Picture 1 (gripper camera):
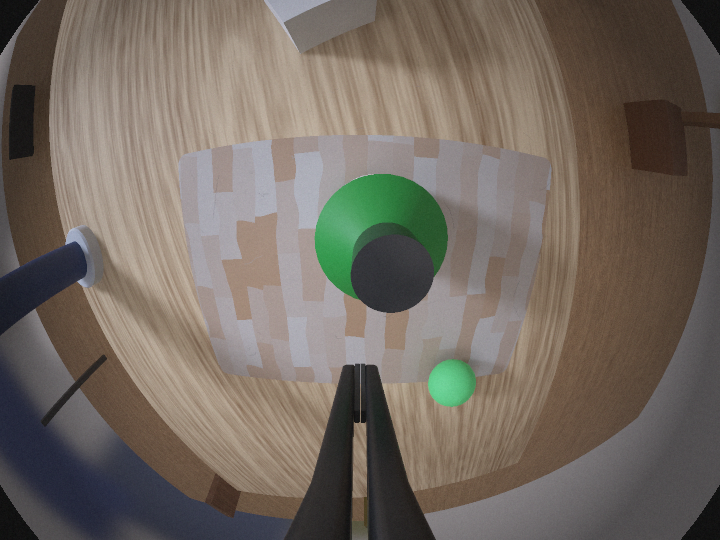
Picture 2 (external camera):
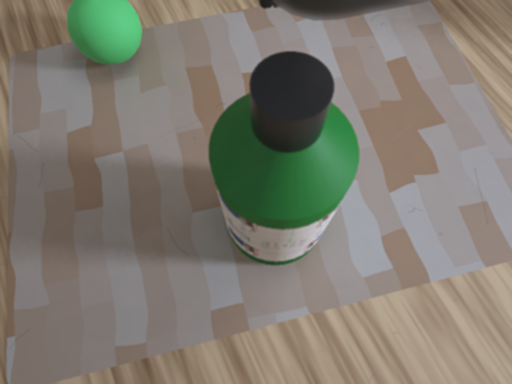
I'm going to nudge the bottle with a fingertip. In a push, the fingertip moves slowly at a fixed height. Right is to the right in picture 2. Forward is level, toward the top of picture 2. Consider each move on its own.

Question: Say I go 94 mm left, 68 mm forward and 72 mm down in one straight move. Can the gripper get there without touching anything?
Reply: Yes.

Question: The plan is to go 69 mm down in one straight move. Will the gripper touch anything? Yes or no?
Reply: No
